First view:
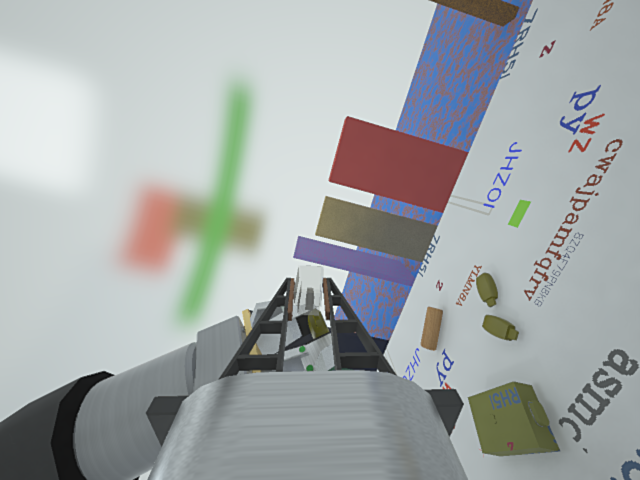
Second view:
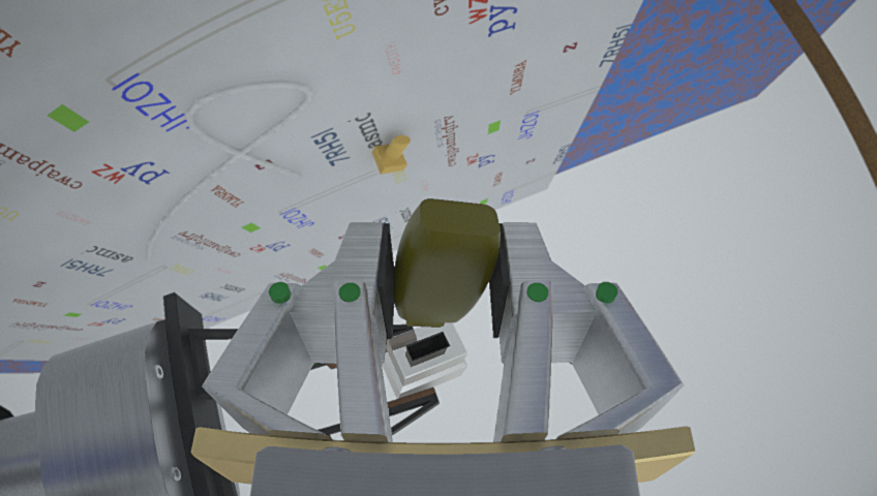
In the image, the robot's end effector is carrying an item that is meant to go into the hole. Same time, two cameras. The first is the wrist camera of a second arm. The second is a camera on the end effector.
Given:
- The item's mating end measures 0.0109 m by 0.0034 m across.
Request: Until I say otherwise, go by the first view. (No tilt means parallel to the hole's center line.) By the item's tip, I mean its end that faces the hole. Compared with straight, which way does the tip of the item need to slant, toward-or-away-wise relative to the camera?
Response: Away from the camera
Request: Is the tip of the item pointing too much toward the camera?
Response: Yes
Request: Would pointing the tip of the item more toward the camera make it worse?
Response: Yes
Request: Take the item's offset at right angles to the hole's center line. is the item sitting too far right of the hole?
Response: yes
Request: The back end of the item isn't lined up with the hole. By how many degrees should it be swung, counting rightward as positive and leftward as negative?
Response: -8°
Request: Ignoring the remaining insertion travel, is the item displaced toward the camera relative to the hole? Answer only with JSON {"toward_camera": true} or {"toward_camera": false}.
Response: {"toward_camera": true}
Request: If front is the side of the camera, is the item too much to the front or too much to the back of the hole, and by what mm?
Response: Too much to the front, 1.3 mm.
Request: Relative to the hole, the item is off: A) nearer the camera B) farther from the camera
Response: A
